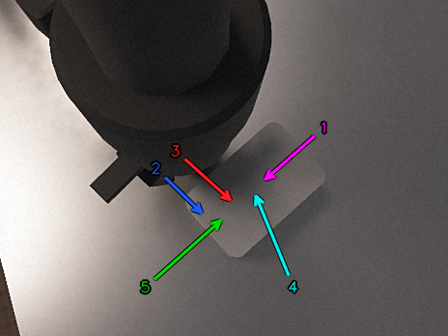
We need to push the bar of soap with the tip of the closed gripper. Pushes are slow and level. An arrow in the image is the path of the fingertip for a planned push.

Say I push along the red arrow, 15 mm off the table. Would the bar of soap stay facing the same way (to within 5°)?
No.
